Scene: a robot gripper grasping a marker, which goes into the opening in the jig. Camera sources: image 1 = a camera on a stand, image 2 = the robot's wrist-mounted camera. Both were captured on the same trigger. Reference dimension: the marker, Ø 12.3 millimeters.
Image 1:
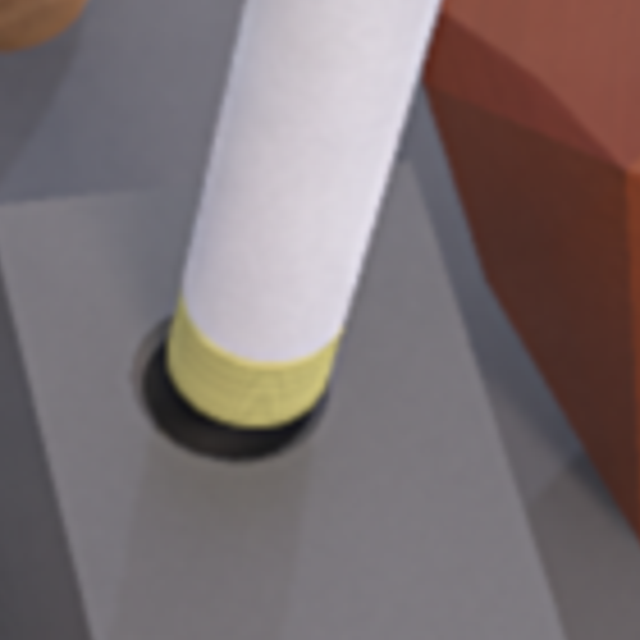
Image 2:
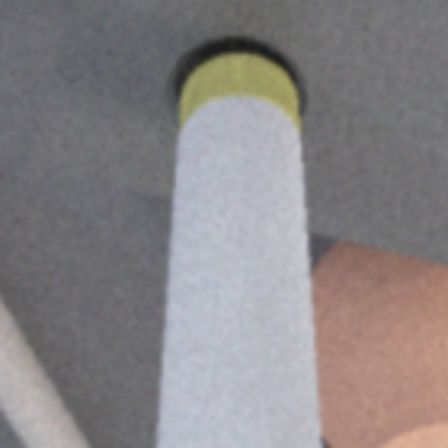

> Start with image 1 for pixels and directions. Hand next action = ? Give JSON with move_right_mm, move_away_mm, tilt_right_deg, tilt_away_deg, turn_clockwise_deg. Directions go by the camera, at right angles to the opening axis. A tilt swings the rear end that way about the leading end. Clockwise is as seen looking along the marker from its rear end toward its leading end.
{"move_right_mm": -0.9, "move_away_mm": -0.3, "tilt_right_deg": -1, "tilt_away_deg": 1, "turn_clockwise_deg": 0}
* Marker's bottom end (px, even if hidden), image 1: (246, 366)
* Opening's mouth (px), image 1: (230, 382)
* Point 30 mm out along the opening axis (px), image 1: (290, 120)
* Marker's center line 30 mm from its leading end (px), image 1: (313, 109)
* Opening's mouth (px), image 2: (236, 96)
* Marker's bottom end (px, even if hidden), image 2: (239, 99)
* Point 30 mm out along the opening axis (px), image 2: (227, 279)
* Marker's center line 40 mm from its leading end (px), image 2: (239, 367)
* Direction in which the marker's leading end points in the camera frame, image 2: [-0.01, -0.58, 0.81]
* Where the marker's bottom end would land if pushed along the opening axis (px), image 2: (239, 89)
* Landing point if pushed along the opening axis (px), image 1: (242, 381)

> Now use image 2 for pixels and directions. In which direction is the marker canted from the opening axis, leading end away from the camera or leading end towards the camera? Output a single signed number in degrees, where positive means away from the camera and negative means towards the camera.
0
